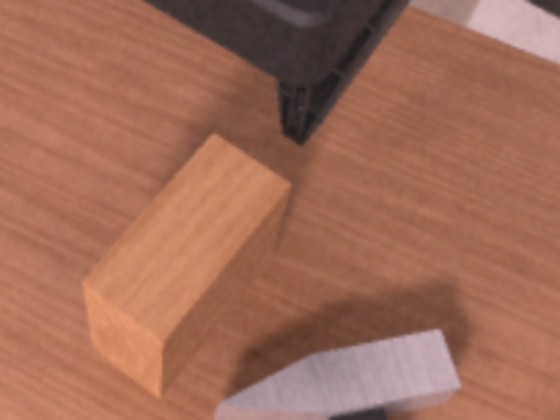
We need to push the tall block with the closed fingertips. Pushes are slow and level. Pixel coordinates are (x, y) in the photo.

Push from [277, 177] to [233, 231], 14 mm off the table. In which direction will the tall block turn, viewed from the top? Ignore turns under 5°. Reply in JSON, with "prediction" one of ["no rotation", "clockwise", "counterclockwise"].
{"prediction": "no rotation"}
